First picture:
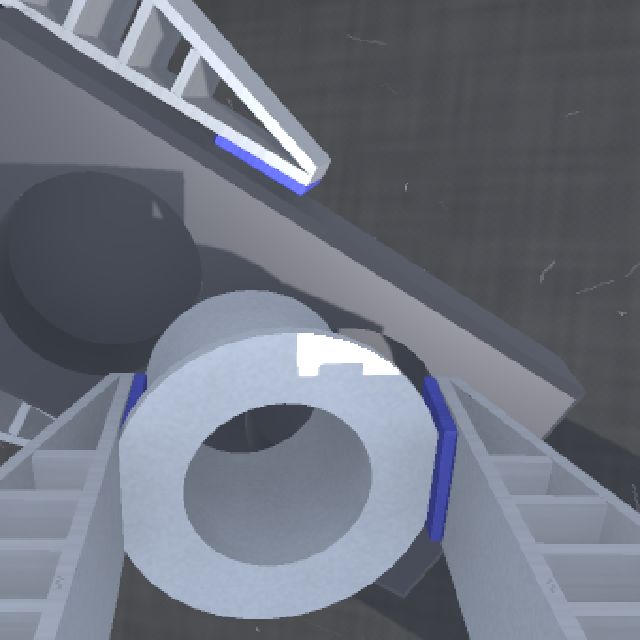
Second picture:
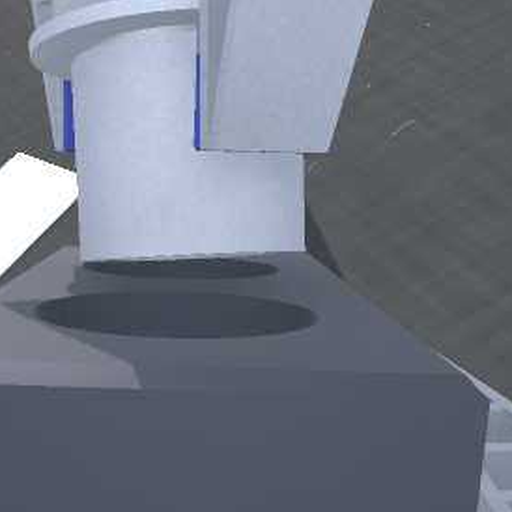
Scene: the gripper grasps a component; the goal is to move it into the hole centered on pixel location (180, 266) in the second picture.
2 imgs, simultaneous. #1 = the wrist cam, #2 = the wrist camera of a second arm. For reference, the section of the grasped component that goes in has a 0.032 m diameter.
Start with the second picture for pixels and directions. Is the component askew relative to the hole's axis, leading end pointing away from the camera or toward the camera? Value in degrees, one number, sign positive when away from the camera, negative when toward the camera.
-7
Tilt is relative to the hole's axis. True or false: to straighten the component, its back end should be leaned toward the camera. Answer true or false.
true
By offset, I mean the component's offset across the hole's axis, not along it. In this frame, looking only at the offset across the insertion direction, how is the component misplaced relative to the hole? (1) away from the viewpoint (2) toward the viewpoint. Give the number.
2
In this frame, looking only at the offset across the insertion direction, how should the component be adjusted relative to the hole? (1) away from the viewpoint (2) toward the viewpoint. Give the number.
1
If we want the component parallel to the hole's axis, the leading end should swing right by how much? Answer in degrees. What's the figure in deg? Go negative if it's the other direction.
-4
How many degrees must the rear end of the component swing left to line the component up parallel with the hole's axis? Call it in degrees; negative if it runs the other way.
-4
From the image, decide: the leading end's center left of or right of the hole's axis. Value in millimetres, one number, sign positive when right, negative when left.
1.7
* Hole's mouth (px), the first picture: (342, 419)
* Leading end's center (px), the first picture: (246, 385)
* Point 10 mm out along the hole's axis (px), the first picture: (348, 449)
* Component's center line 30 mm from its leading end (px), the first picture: (278, 487)
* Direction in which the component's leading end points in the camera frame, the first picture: [-0.16, -0.46, 0.87]
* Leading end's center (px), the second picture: (192, 257)
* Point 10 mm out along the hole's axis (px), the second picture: (182, 204)
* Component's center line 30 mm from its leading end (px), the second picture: (184, 41)
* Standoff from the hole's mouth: 3.4 mm
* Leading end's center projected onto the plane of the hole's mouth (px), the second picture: (191, 280)
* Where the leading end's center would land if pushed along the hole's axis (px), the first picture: (246, 376)
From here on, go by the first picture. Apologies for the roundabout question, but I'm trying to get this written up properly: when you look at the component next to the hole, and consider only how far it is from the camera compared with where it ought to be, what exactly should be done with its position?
Move it farther from the camera
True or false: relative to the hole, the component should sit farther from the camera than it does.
True
